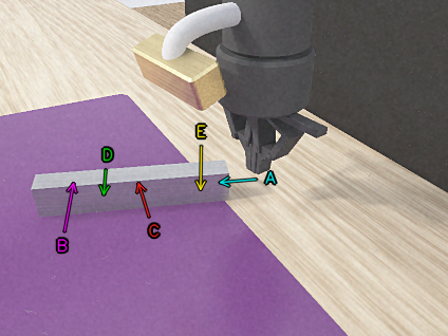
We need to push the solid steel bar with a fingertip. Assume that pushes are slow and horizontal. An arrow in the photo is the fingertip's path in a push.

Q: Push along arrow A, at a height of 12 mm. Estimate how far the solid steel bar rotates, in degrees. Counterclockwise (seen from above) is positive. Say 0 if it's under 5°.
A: 0
